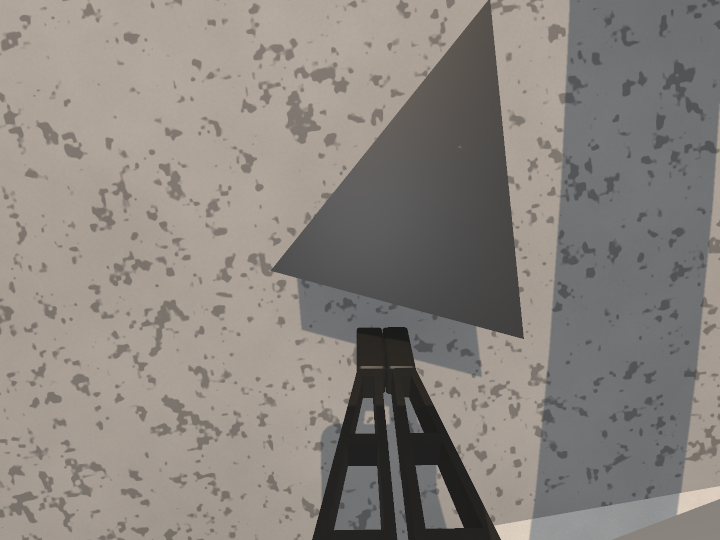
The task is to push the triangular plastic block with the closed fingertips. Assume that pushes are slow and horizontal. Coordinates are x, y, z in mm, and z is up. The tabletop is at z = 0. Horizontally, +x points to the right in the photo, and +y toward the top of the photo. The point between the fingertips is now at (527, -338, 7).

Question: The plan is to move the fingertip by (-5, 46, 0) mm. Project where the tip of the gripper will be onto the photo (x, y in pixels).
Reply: (368, 217)

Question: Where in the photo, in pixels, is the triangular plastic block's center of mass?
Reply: (414, 212)

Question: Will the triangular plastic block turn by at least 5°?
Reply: Yes.

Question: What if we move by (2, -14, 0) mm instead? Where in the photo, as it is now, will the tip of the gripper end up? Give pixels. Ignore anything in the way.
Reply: (386, 374)
